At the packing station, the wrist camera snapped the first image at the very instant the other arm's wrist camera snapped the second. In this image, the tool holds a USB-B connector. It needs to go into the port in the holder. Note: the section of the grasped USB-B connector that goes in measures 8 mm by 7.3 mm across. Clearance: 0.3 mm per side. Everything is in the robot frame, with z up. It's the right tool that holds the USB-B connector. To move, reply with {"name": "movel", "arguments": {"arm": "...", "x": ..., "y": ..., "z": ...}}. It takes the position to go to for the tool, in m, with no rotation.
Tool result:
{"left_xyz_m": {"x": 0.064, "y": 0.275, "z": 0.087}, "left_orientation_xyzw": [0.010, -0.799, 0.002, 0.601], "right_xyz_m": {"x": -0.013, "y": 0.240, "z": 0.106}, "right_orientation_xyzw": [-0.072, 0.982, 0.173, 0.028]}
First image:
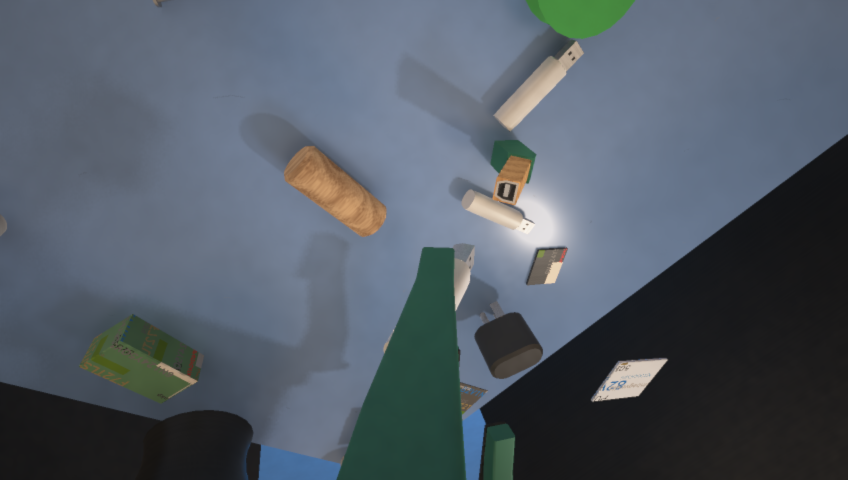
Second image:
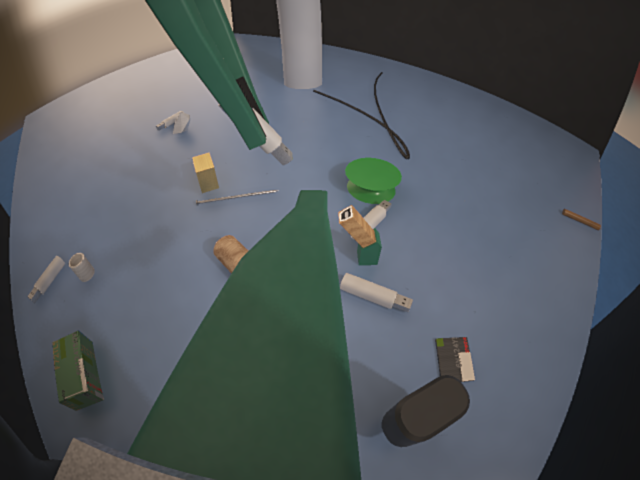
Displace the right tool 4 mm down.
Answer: {"name": "movel", "arguments": {"arm": "right", "x": -0.013, "y": 0.240, "z": 0.102}}

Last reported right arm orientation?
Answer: [-0.072, 0.982, 0.173, 0.028]
